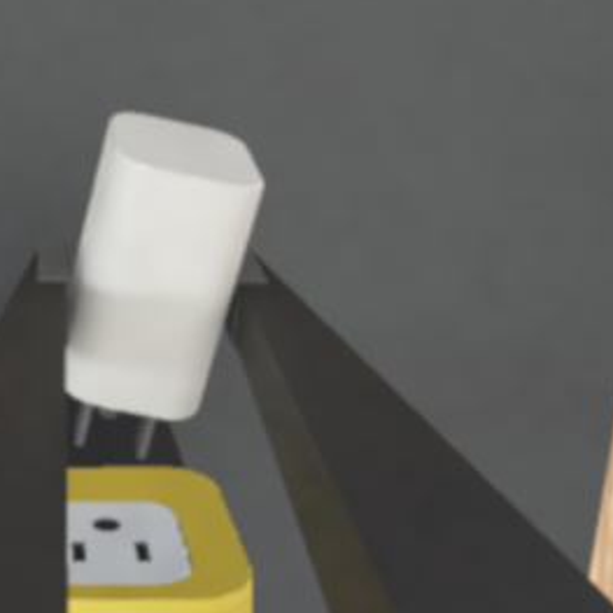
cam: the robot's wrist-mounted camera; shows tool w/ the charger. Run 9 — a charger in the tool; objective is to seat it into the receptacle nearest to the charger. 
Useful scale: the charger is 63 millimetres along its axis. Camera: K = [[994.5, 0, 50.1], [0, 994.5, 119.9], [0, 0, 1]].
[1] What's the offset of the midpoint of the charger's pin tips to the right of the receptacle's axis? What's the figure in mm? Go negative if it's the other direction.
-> -0.2
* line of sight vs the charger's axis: 57.3 degrees
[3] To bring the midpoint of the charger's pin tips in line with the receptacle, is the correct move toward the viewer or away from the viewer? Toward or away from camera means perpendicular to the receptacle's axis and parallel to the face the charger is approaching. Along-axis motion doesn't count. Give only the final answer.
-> toward
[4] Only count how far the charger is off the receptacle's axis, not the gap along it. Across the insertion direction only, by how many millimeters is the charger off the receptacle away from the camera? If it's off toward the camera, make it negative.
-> +4.6 mm
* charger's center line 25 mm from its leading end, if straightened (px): [109, 310]
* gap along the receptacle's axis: 21.3 mm
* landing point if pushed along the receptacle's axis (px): [108, 527]
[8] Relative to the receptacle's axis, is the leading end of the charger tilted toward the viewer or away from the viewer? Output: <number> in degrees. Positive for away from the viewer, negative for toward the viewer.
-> 11.6
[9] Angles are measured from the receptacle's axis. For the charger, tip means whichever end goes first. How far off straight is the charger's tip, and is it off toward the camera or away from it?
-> 11.6°, away from the camera
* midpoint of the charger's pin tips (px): [108, 428]
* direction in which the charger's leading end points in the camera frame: [-0.21, 0.93, 0.29]
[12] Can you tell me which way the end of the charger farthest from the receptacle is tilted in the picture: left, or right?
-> Right
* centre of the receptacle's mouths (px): [108, 538]
